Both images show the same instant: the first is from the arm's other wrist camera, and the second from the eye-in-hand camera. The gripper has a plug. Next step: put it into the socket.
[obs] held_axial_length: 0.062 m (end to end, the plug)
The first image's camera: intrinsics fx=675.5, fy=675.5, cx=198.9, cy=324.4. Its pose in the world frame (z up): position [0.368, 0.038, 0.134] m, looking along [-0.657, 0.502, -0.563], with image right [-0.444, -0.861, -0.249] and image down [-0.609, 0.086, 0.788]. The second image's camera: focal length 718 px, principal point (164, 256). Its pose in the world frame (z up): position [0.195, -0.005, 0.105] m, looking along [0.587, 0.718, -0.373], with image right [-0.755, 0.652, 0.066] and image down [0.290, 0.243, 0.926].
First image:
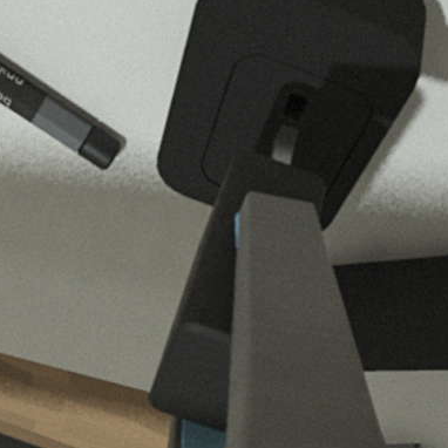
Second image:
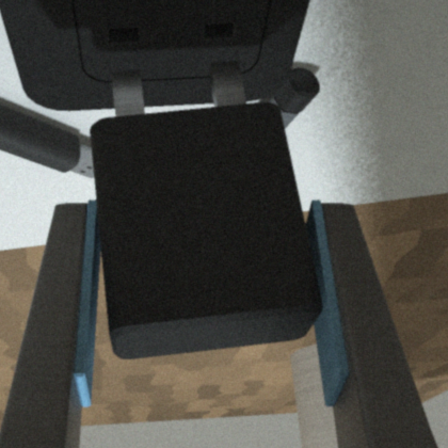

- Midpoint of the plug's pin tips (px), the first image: (271, 167)
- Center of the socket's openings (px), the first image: (279, 142)
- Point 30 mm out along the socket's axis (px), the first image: (255, 226)
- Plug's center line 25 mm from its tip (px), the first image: (249, 245)
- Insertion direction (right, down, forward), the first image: [0.25, -0.79, 0.56]
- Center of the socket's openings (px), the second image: (171, 34)
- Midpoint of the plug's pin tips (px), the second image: (174, 70)
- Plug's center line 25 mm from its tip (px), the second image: (189, 168)
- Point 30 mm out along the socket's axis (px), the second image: (181, 148)
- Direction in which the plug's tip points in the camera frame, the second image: [-0.12, -0.92, 0.38]
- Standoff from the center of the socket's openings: 10 mm
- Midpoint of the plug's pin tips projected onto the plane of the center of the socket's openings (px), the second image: (171, 35)
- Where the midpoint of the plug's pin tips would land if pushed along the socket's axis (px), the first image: (278, 141)
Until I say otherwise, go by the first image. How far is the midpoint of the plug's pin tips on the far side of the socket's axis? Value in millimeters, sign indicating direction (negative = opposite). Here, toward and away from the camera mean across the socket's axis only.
0
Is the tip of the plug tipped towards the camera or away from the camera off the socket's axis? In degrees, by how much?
3.2° towards
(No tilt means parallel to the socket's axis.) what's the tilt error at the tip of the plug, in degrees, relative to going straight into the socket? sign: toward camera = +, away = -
+3.2°
